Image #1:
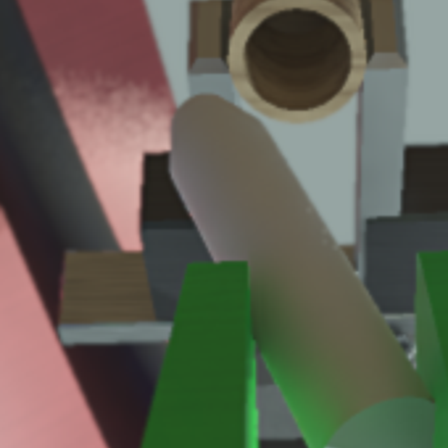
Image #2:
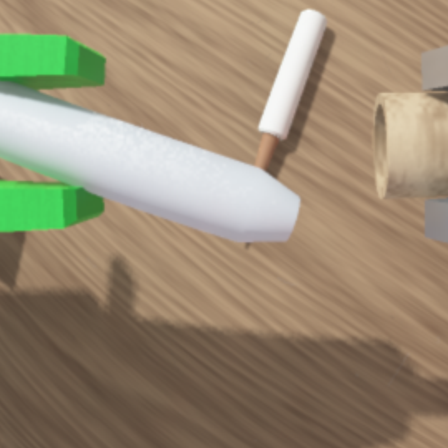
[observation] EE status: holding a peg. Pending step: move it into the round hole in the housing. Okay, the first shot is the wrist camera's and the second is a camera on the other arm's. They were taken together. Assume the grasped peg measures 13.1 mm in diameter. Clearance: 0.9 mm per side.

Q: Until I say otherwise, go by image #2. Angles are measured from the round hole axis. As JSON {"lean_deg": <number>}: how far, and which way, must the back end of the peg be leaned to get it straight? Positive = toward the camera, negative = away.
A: {"lean_deg": -11}

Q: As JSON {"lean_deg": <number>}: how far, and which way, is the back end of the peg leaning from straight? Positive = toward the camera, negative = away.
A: {"lean_deg": 11}

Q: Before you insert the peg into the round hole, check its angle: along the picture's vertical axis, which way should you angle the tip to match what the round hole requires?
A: Up

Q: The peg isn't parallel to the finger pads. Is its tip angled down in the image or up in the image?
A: Down
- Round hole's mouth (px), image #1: (297, 60)
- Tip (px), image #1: (201, 121)
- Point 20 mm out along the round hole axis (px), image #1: (299, 126)
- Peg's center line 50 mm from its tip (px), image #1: (352, 390)
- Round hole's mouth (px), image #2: (380, 145)
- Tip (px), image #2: (291, 218)
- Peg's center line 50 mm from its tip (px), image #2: (24, 126)
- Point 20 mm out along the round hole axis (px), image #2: (265, 148)
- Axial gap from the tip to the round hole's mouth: 15.6 mm
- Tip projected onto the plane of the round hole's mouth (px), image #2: (381, 216)
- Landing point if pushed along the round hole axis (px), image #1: (207, 70)
